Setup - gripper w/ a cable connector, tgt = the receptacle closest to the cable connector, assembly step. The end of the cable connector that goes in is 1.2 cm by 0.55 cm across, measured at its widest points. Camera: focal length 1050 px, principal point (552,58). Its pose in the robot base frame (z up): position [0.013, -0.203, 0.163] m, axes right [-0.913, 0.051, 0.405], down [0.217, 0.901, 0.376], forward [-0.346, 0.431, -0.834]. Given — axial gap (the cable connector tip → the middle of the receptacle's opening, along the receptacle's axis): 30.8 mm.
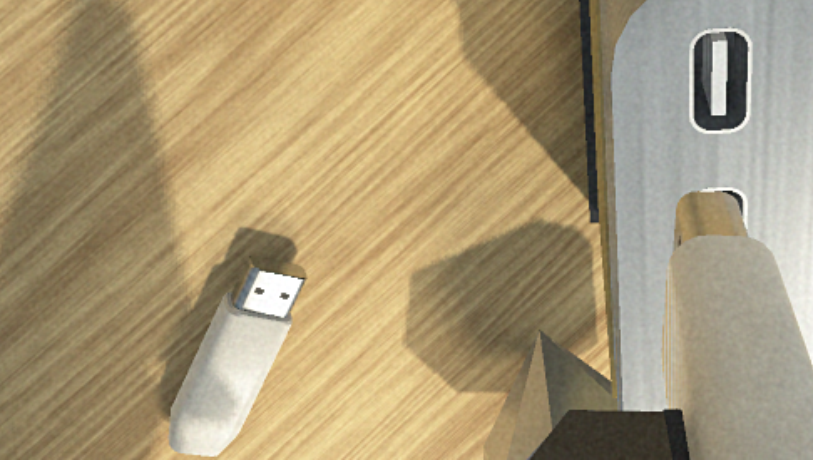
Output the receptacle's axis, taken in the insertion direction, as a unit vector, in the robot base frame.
[-0.40, 0.00, -0.91]
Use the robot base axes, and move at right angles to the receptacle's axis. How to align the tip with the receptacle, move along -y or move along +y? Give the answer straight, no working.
-y
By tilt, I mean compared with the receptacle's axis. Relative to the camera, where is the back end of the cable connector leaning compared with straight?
Toward the camera
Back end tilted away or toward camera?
toward
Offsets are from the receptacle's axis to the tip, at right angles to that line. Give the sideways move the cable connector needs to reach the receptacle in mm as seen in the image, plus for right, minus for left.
+6.0 mm
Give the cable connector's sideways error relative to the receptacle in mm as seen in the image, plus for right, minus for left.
-6.0 mm
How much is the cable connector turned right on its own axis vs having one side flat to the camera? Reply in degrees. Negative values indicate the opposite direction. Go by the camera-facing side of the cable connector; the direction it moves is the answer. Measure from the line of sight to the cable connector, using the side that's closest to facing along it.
16
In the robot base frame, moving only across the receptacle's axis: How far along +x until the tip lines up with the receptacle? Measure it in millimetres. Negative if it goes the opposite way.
-5.5
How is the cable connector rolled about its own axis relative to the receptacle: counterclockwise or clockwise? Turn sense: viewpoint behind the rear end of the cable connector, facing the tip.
clockwise
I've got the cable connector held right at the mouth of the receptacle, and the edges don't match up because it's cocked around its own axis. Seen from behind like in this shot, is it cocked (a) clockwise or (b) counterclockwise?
a
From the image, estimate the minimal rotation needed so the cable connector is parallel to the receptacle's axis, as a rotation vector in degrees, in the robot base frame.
[-6, -1, 3]
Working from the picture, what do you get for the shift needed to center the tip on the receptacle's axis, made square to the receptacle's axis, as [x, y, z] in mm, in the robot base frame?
[-5.5, -0.9, 2.4]
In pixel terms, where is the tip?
(703,250)
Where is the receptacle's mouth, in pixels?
(720,82)
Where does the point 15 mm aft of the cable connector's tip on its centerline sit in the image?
(726,351)
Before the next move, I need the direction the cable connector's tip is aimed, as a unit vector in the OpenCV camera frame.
[0.02, -0.33, 0.94]
